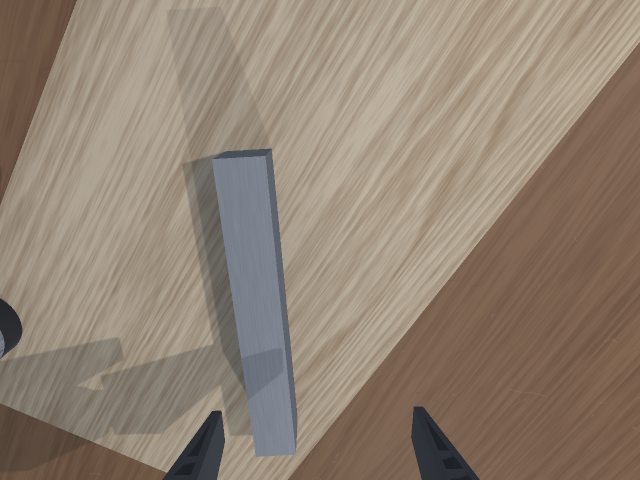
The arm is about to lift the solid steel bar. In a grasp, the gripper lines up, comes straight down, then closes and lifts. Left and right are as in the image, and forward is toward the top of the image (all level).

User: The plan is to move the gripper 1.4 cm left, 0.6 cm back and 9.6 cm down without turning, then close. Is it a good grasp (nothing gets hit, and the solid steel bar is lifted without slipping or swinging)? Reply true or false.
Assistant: true

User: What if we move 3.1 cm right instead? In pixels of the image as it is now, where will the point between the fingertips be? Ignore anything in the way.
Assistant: (406, 423)

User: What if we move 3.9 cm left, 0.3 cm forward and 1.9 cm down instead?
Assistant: (219, 382)

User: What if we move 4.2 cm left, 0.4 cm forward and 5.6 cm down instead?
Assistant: (230, 328)

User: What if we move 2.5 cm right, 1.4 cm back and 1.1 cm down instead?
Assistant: (381, 430)
